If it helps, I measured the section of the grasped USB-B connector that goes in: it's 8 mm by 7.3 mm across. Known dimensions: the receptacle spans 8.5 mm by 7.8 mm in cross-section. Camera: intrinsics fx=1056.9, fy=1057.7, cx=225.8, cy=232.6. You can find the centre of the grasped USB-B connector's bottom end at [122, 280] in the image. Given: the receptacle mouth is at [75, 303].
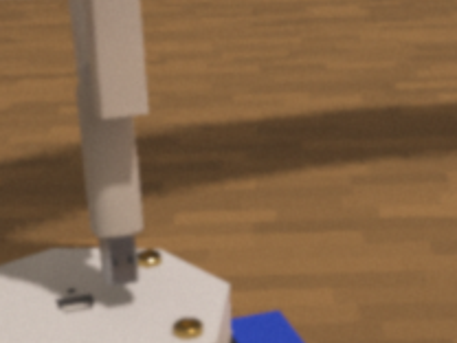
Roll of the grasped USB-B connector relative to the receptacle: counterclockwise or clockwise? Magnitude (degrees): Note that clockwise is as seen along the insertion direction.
Unclear from this view: probably between 13.0 degrees clockwise and 17.0 degrees counterclockwise. A closer look or another angle would help.
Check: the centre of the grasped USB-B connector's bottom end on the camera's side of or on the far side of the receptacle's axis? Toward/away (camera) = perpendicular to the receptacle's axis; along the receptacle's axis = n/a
camera's side
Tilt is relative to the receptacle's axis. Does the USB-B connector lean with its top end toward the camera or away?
away
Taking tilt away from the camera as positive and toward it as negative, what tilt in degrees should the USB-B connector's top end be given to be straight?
-8.2°
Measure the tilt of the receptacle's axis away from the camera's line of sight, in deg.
63.7
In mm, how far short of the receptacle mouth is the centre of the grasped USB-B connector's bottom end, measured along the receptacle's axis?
5.6 mm
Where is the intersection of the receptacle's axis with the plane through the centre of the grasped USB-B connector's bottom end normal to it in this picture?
[73, 281]
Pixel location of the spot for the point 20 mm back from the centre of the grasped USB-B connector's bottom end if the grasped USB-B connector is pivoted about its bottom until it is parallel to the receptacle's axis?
[115, 199]
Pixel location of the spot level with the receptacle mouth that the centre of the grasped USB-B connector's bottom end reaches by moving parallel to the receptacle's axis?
[124, 302]
